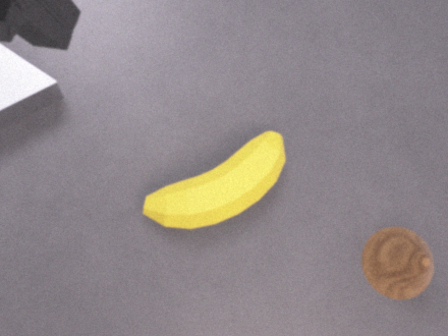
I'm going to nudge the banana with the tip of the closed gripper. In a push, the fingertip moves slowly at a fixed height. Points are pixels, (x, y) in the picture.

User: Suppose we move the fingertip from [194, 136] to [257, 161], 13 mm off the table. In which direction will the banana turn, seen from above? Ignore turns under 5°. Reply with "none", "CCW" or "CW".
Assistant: CW
